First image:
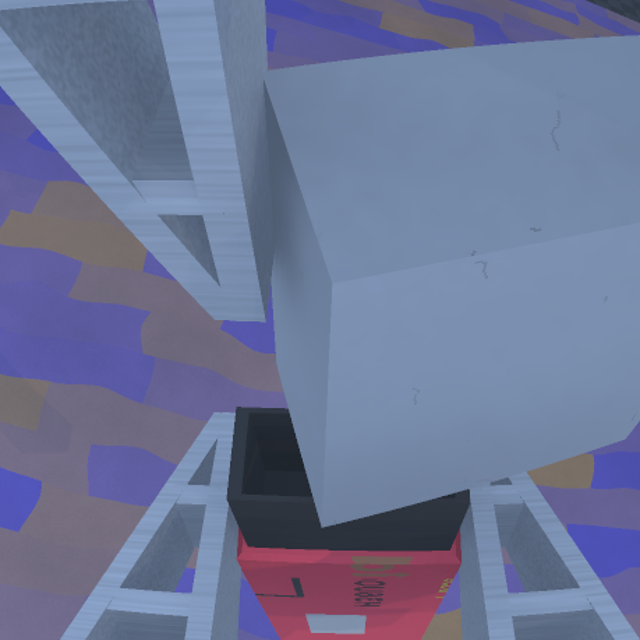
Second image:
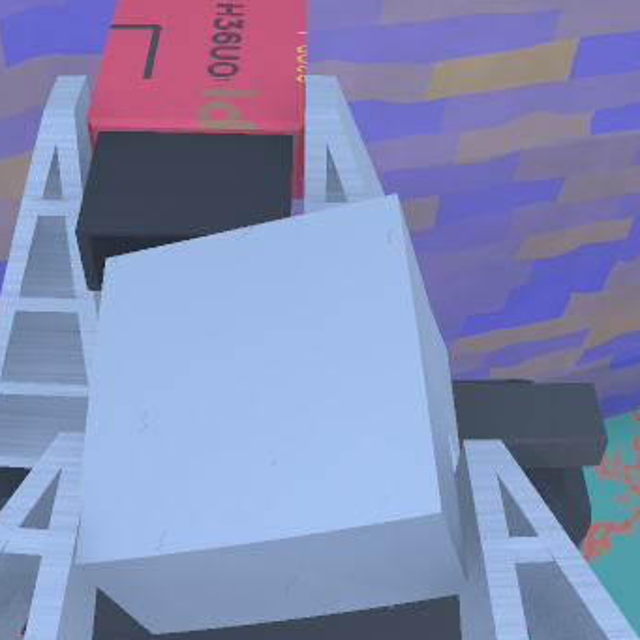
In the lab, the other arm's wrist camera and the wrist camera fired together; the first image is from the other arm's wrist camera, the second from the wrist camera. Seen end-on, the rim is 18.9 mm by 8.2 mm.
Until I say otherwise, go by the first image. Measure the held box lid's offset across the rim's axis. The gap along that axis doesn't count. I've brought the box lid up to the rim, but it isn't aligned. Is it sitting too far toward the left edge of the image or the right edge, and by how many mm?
The right edge, 7.6 mm

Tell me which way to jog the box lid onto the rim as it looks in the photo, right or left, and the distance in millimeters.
Left, 7.6 millimeters

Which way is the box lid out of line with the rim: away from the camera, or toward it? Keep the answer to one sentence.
It is out of line away from the camera.

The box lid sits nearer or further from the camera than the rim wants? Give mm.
Further, 3.7 mm.

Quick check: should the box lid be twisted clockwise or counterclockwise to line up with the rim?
clockwise

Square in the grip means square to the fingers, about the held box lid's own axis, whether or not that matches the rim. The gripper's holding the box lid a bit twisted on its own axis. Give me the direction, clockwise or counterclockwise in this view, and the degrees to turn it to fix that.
Clockwise, 17.1°

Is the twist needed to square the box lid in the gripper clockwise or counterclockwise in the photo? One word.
clockwise

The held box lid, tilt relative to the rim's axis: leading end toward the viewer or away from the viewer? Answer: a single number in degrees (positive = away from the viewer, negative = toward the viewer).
-1.5

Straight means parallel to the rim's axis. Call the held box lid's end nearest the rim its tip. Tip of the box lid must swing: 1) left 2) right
2

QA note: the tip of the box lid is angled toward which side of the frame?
Left
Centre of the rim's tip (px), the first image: (349, 455)
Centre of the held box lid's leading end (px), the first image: (452, 406)
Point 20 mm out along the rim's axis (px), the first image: (347, 312)
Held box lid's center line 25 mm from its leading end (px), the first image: (528, 167)
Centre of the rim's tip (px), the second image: (184, 265)
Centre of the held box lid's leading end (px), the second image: (271, 278)
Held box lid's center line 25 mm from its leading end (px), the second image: (278, 547)
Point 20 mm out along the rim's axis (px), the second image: (162, 460)
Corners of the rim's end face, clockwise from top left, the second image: (74, 231), (290, 237), (288, 296), (87, 290)
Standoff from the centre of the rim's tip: 3.5 mm
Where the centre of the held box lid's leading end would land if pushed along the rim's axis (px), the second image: (273, 247)
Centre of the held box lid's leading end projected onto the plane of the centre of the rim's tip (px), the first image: (447, 425)

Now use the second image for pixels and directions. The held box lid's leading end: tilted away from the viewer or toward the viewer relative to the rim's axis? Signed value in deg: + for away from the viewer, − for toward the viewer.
1.4
